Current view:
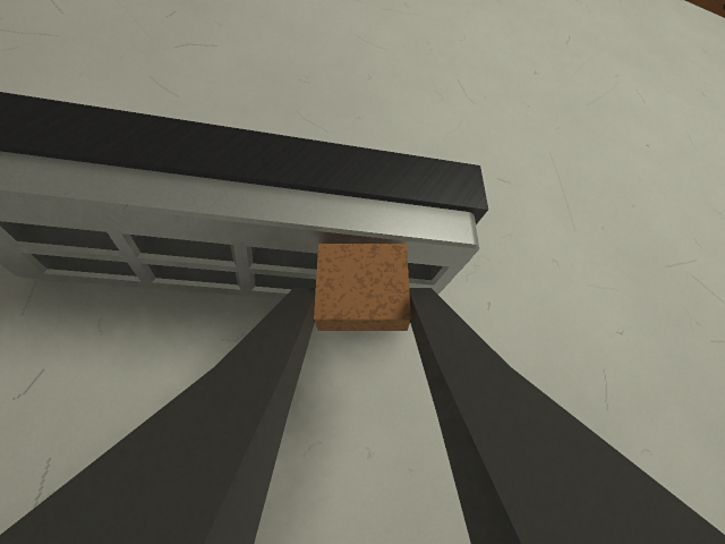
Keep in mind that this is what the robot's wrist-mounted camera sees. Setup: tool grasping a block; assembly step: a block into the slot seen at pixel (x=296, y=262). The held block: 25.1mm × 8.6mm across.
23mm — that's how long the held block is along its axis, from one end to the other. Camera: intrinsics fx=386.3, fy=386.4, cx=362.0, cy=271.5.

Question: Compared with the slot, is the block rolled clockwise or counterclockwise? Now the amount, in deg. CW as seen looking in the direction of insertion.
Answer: counterclockwise, 11.6 degrees

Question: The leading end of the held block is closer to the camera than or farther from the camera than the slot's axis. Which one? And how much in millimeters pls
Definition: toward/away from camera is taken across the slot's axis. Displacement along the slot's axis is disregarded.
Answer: closer, 13.4 mm

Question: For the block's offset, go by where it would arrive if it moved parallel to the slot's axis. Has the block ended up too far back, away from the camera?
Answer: No

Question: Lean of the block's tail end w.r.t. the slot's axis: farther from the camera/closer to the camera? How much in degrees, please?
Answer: 0.0 degrees
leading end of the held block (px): (362, 250)
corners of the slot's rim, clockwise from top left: (250, 248), (342, 258), (337, 274), (252, 266)
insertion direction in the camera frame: [0.00, -0.89, 0.46]
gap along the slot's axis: 2.4 mm
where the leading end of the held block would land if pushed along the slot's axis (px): (362, 244)
